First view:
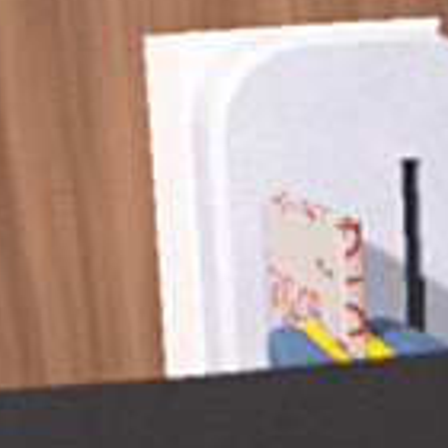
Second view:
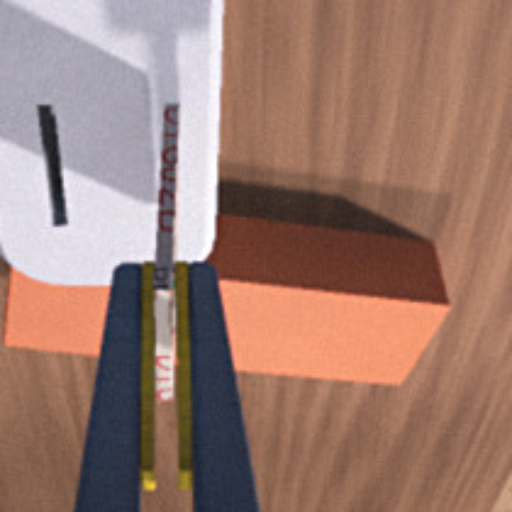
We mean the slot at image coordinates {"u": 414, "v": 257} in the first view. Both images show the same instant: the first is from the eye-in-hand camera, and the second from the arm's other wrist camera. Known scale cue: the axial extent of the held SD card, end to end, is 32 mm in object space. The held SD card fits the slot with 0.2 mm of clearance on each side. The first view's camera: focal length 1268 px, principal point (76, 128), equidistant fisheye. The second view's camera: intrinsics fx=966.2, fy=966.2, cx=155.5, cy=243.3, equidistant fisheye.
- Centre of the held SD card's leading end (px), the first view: (278, 293)
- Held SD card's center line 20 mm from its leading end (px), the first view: (323, 324)
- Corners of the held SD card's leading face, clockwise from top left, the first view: (264, 193), (281, 191), (291, 390), (274, 392)
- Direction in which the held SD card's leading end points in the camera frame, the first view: [-0.07, -0.04, 1.00]
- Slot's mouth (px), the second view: (53, 169)
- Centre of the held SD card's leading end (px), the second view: (172, 165)
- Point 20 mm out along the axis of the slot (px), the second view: (42, 271)
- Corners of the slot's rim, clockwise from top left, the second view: (36, 105), (54, 104), (68, 226), (52, 226)
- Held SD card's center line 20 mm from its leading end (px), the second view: (167, 274)
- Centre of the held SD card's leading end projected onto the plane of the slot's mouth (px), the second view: (172, 156)
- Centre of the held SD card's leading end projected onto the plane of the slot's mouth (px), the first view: (275, 289)
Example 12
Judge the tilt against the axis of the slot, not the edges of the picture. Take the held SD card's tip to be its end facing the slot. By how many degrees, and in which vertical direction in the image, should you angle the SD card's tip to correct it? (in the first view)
2° up
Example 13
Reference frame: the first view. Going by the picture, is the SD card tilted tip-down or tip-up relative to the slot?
tip-down
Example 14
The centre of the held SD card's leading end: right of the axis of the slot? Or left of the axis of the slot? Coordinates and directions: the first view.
Left
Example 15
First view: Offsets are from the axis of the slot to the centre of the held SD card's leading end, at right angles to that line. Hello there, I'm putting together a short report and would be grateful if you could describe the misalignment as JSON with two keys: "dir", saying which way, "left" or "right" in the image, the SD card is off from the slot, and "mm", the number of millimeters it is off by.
{"dir": "left", "mm": 17.3}
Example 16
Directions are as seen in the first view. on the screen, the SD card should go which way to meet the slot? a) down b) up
b
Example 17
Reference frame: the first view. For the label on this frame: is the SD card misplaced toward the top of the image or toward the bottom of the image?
Bottom
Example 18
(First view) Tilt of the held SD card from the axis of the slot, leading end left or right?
Left
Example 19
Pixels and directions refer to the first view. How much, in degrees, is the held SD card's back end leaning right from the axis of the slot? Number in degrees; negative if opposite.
3
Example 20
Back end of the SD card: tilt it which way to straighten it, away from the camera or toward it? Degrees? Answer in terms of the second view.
Toward the camera, 2°
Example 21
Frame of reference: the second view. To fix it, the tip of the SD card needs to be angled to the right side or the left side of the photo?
It needs to be angled to the left side.
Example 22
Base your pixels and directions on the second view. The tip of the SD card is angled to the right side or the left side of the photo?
It is angled to the right side.
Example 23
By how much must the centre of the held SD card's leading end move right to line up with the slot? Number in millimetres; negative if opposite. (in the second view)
-17.3
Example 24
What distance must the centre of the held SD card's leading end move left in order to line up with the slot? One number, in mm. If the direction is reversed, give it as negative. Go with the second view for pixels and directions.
17.3
